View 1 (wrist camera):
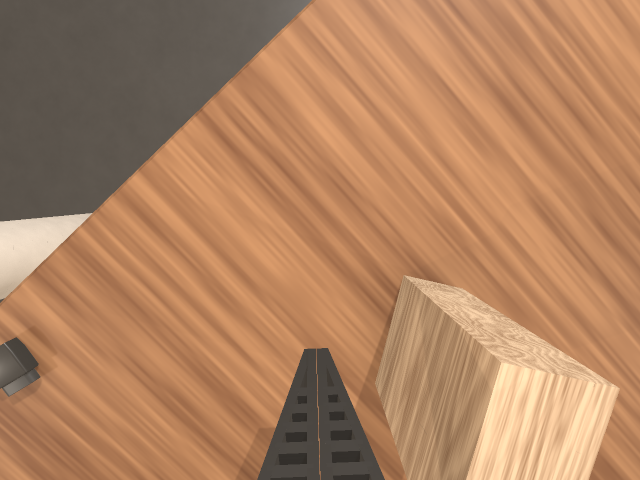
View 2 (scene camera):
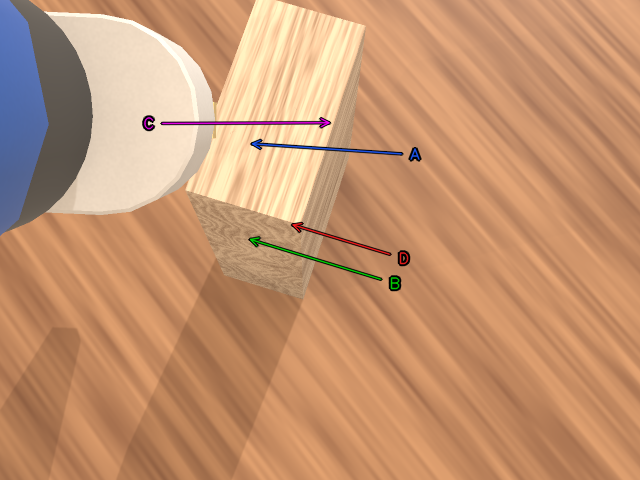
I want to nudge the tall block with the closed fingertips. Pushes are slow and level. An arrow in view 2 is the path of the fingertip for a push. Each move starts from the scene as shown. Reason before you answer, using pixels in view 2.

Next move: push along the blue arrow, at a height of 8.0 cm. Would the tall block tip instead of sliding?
Center of mass: (283, 170)
Path: (401, 153) to (252, 143)
The push is 8.0 cm up, and the edge of the base is 1.8 cm past the center of mass.
Tipping takes table friction over about 0.2, and most tables have more.
Answer: Yes

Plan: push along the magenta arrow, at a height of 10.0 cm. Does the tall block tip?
Center of mass: (283, 170)
Path: (162, 123) to (328, 122)
The push is 10.0 cm up, and the edge of the base is 2.0 cm past the center of mass.
Tipping takes table friction over about 0.2, and most tables have more.
Answer: Yes.
